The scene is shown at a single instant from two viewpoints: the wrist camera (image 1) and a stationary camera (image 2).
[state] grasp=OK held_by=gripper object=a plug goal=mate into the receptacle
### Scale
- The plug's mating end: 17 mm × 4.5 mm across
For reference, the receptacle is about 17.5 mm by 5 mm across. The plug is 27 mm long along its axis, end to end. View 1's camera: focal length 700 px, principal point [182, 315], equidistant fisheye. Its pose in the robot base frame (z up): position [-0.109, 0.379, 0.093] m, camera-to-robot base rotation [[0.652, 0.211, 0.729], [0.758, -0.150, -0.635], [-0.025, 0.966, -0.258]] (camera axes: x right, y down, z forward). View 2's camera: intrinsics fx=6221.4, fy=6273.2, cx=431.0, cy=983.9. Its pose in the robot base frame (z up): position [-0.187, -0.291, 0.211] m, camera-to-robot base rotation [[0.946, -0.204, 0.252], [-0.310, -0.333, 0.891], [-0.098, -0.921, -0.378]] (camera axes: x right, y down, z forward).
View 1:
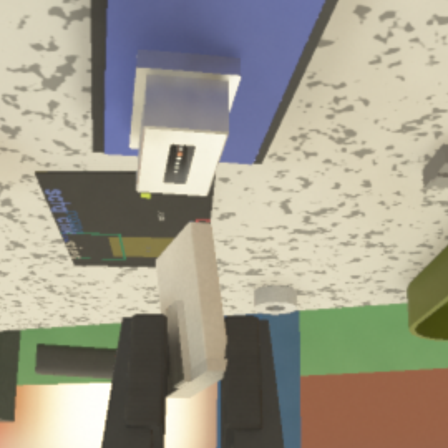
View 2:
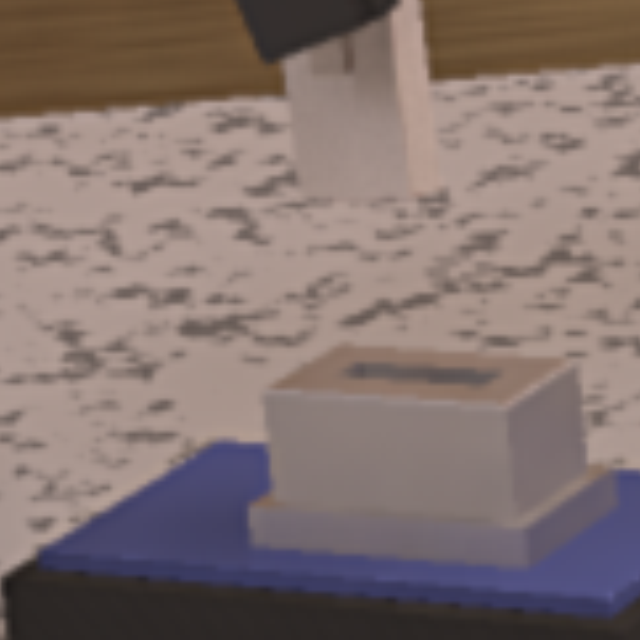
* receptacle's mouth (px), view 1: [178, 165]
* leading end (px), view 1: [182, 242]
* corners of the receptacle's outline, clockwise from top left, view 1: [170, 143], [196, 145], [186, 184], [162, 182]
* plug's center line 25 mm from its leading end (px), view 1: [196, 371]
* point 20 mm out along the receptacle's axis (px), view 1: [175, 258]
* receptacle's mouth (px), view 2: [419, 373]
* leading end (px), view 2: [370, 195]
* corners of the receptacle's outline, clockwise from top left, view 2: [333, 376], [357, 361], [506, 371], [483, 386]
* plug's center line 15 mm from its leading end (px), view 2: [352, 46]
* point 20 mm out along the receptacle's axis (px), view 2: [399, 182]
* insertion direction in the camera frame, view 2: [0.10, 0.92, 0.38]
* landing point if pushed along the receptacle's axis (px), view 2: [388, 369]
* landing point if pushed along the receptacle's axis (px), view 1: [184, 156]
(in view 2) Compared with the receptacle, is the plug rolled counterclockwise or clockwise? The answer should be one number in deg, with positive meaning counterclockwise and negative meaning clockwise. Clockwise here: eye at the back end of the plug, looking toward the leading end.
-17
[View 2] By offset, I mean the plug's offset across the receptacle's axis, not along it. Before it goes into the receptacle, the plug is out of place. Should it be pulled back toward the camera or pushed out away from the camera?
Pulled back
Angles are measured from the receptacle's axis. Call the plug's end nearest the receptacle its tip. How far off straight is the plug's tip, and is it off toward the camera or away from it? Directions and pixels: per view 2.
8°, toward the camera
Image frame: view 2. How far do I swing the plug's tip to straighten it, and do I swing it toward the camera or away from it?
8°, away from the camera
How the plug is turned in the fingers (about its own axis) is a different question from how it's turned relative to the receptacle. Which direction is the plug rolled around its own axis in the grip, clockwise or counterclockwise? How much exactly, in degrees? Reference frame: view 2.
clockwise, 24°
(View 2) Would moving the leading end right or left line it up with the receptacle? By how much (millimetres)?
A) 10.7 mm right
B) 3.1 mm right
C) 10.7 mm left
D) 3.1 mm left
B
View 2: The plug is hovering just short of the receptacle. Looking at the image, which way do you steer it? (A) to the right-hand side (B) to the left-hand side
A
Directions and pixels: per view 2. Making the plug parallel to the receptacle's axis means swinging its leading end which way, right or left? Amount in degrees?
left, 1°
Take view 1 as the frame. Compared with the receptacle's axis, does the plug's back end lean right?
yes
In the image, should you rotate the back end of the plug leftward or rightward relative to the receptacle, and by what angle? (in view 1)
Leftward, 7°
